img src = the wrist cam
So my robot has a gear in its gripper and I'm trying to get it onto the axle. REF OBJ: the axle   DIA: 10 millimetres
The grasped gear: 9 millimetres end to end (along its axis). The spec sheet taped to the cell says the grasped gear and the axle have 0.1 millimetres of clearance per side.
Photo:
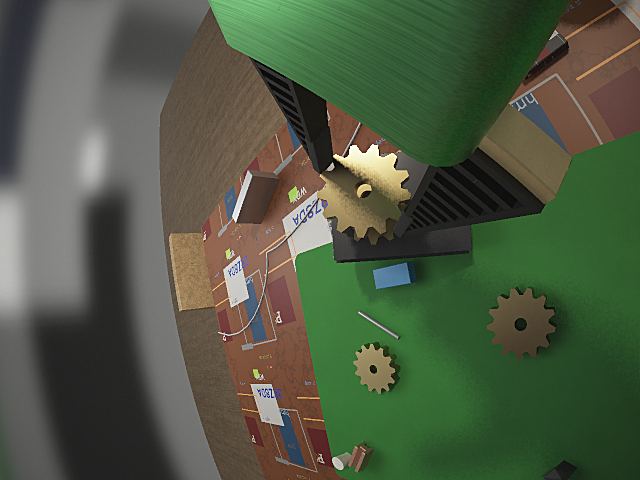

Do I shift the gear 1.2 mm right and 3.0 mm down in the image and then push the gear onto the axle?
No. Tilt the gear's back end 3° right, pivoting on its leading end. Then make that move, and guide it straight on.
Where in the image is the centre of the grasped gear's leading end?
(365, 192)
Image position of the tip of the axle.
(367, 197)
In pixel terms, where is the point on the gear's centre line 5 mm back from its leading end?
(363, 190)
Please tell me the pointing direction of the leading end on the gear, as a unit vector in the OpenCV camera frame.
[0.29, 0.03, 0.96]
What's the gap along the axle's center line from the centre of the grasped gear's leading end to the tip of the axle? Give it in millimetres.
Can't tell exactly from nearly end-on: roughly 0 to 13 mm. A side view would help.
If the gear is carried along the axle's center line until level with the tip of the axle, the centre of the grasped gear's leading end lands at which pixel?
(365, 193)
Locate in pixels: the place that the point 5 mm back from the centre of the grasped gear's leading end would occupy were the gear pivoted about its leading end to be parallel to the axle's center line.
(364, 190)
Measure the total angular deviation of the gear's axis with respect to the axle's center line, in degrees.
3°
